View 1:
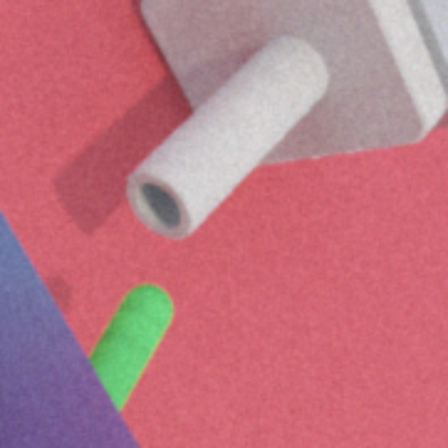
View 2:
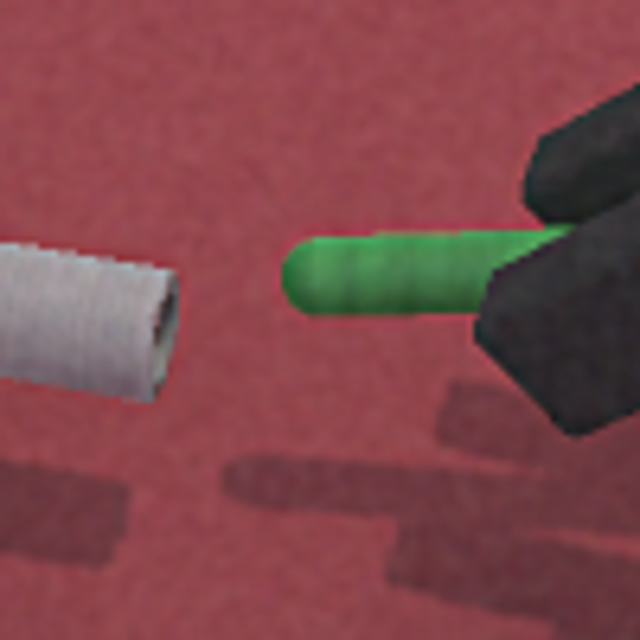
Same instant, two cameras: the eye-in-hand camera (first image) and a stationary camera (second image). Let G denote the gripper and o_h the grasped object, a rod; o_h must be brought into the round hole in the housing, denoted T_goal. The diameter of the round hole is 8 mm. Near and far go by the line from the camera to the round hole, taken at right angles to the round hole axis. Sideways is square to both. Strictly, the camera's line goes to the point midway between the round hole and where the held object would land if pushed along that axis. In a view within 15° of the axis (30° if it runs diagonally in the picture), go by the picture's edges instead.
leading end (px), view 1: [157, 291]
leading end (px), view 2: [281, 279]
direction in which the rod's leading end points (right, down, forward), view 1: [0.44, -0.72, 0.54]
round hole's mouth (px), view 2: [164, 337]
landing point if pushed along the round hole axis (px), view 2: [188, 263]
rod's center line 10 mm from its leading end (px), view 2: [393, 275]
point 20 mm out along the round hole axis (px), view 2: [388, 376]
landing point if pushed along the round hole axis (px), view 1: [192, 254]
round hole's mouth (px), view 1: [157, 206]
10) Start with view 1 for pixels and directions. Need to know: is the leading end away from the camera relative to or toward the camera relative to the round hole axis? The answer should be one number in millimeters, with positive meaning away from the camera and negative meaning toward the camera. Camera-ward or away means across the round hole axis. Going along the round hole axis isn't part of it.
3
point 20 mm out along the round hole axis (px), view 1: [69, 294]
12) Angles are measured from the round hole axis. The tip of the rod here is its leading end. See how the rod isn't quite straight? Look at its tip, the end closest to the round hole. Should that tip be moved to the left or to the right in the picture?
Right
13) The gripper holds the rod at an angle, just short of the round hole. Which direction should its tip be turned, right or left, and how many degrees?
Right, 11 degrees
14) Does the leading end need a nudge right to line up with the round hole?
no
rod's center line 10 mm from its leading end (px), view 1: [126, 344]
